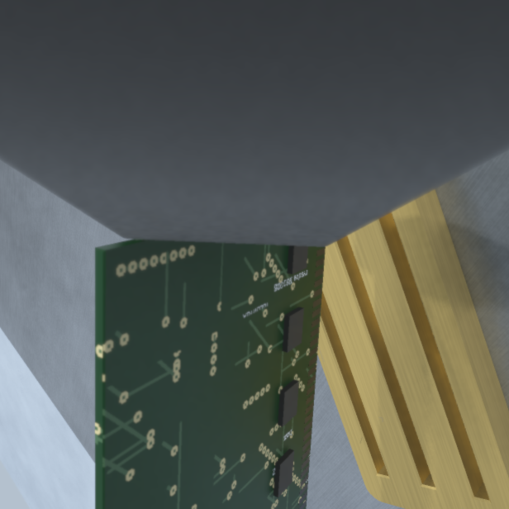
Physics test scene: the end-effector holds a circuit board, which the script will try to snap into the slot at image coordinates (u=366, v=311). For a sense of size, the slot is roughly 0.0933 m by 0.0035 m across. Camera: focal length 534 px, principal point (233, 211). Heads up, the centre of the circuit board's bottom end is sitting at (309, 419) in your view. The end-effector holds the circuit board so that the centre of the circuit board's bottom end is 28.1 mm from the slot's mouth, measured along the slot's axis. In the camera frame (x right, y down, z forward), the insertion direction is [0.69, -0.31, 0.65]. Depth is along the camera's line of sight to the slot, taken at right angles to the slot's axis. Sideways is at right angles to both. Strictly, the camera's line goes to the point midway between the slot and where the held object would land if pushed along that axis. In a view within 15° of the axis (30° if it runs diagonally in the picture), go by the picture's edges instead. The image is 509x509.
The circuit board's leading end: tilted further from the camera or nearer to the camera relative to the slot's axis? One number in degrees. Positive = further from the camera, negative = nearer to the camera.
17

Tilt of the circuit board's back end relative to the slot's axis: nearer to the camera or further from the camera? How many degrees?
Nearer, 17°

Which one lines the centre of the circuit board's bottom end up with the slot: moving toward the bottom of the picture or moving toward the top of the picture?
Up

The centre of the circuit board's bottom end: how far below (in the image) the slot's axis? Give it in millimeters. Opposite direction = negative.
9.0

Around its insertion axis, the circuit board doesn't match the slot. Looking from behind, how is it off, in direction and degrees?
Clockwise by 20°

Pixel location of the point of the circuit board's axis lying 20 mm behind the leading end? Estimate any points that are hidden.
(258, 468)

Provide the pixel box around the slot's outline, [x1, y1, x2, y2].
[295, 124, 433, 486]

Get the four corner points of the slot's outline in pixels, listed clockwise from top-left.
(295, 128), (306, 124), (433, 486), (420, 483)

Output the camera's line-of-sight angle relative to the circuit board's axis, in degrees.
38°

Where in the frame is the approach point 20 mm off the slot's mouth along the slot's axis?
(316, 351)

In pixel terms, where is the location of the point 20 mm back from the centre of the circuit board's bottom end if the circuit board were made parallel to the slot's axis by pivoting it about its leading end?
(243, 481)

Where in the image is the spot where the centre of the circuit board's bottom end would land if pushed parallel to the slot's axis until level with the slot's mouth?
(379, 352)
